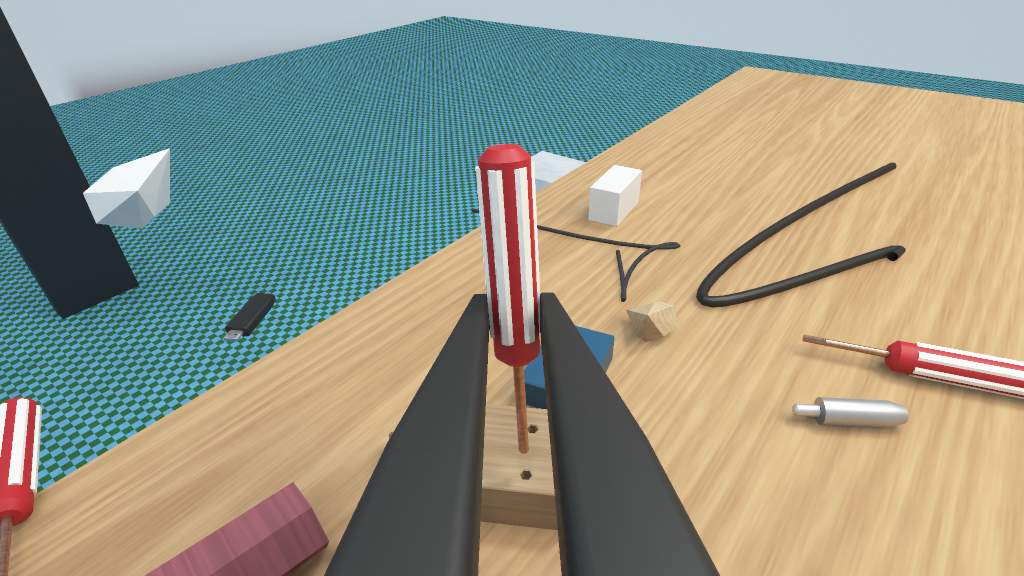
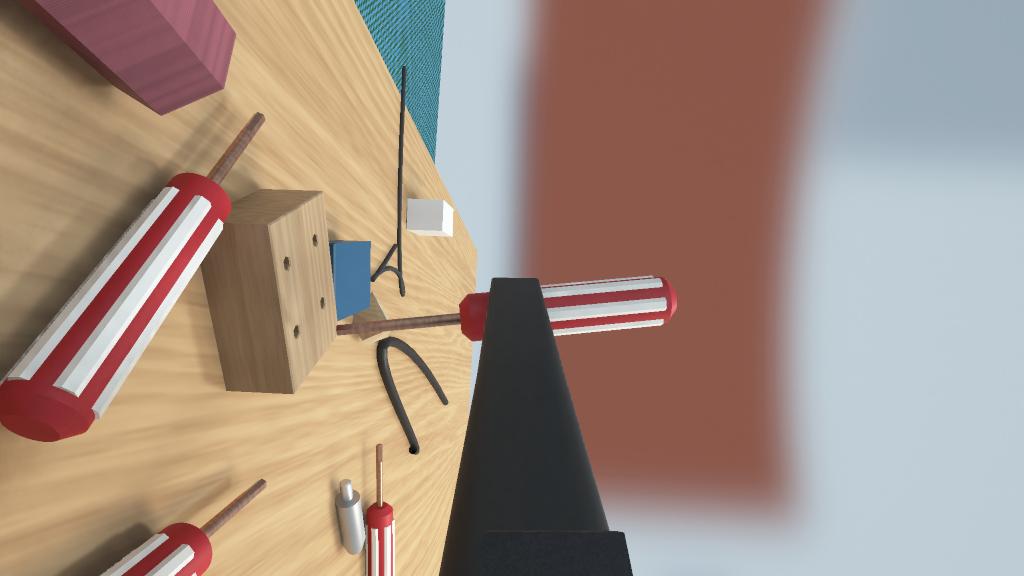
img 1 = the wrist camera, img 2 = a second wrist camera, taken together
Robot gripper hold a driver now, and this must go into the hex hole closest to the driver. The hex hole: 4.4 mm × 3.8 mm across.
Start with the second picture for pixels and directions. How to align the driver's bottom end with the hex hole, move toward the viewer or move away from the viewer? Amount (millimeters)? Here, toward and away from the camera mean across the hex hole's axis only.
toward, 0.4 mm
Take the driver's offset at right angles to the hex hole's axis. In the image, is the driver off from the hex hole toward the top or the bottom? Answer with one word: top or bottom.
top
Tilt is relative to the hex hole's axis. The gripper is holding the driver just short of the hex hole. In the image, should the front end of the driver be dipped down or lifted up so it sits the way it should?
up
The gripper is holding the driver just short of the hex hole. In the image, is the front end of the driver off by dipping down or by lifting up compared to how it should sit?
down
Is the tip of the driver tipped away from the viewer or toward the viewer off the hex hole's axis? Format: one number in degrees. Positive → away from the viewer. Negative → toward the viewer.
-8
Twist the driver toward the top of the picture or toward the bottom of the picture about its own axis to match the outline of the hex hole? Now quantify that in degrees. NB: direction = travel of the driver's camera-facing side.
up, 9 degrees
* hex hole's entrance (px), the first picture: [525, 474]
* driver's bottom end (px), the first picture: [523, 450]
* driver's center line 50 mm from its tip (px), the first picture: [515, 327]
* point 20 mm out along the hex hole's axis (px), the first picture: [525, 438]
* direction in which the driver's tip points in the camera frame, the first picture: [0.06, 0.91, 0.40]
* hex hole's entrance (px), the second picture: [297, 331]
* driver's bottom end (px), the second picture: [337, 330]
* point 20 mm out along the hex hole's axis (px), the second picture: [361, 334]
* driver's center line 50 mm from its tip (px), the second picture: [498, 315]
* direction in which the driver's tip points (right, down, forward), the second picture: [-0.99, 0.09, -0.11]
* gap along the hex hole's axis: 12.3 mm
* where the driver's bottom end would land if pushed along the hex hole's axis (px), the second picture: [297, 328]
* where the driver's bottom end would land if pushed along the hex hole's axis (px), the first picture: [524, 472]
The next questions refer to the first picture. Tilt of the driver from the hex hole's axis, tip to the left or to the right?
right
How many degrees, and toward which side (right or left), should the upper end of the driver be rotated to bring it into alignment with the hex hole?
2° to the right
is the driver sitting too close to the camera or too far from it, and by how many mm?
too far from the camera, 0.9 mm
